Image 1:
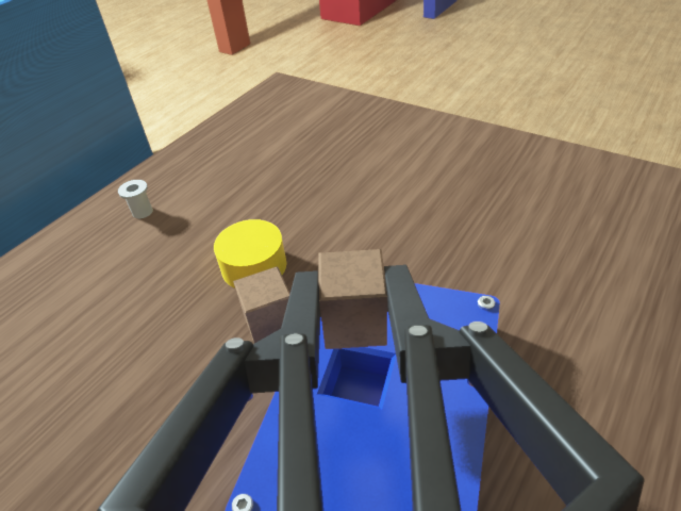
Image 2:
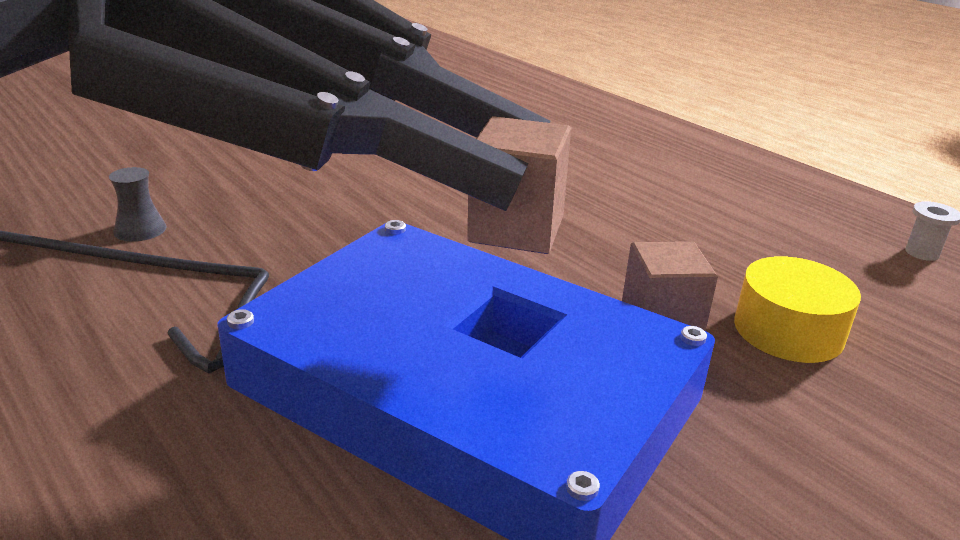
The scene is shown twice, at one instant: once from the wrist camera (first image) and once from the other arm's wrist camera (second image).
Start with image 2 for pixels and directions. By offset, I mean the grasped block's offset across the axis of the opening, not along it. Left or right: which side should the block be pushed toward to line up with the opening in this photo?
left

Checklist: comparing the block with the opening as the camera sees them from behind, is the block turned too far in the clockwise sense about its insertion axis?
No

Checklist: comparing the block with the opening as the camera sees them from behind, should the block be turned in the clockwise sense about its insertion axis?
Yes

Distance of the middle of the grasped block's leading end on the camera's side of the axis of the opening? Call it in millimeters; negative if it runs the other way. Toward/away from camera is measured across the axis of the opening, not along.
1

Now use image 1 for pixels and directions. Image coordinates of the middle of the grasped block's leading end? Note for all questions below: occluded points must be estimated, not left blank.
(354, 324)

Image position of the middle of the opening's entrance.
(357, 373)

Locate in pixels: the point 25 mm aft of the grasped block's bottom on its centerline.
(351, 275)

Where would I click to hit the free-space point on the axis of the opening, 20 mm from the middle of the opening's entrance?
(354, 342)

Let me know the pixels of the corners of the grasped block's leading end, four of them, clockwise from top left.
(326, 304), (379, 301), (384, 345), (327, 348)

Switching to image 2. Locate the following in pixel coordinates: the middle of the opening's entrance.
(506, 319)

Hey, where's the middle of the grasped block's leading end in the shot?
(516, 230)

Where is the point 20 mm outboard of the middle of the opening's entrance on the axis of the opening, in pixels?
(510, 258)

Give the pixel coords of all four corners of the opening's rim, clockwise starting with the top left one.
(451, 324), (494, 290), (559, 315), (520, 353)

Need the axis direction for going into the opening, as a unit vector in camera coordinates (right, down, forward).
[-0.04, 0.86, 0.51]

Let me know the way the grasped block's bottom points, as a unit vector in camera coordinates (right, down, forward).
[-0.02, 0.85, 0.53]

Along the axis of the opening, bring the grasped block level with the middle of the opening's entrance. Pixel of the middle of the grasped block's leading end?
(510, 321)

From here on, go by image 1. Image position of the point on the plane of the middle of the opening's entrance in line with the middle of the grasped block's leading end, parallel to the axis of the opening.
(358, 370)
